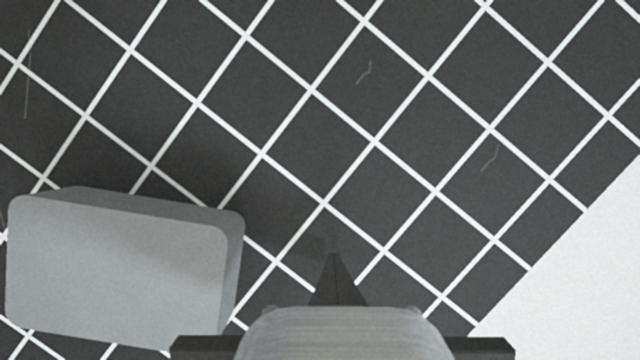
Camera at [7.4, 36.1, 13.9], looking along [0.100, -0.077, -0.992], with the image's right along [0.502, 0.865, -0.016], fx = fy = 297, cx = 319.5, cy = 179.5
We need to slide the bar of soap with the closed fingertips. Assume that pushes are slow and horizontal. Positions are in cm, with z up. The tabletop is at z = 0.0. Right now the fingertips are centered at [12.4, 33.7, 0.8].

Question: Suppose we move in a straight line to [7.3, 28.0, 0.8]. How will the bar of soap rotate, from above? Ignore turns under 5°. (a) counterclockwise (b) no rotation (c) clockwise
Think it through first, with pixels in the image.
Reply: The push goes from [333, 262] to [169, 230].
In the image, it goes mostly left.
The center of mass is at [134, 265]. Projected to the push's height, it's at [141, 260].
The push's line passes above the center of mass.
Pushing left, above the center of mass, turns it counterclockwise.
Answer: a

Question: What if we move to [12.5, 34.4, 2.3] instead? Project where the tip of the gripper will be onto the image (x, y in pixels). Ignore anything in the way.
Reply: [349, 271]

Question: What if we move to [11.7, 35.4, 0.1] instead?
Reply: [356, 226]
